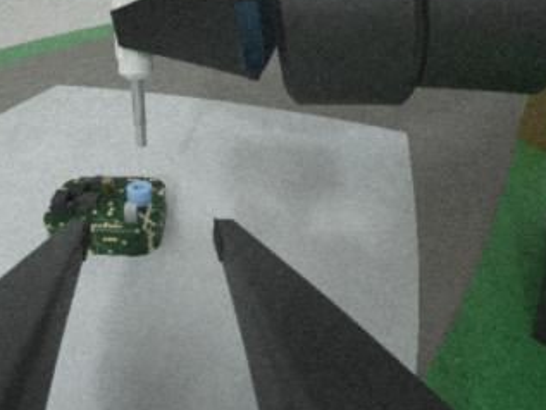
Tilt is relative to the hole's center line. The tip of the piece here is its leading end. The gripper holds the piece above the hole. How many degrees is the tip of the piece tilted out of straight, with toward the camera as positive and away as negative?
+6°
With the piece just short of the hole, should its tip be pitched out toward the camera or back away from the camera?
Back away from the camera
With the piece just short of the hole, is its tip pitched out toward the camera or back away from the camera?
Out toward the camera
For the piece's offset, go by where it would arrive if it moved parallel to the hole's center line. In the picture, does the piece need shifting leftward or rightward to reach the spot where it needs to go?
It needs shifting leftward.
